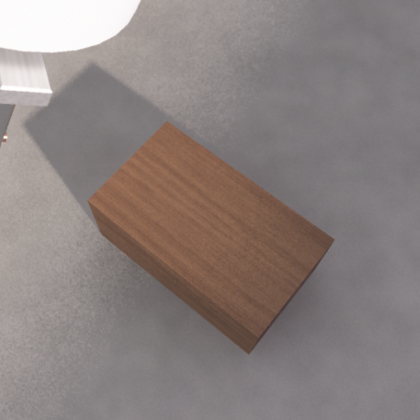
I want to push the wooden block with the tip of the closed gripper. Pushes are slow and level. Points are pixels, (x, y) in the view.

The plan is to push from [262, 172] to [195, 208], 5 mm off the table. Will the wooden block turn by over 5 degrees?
Yes.
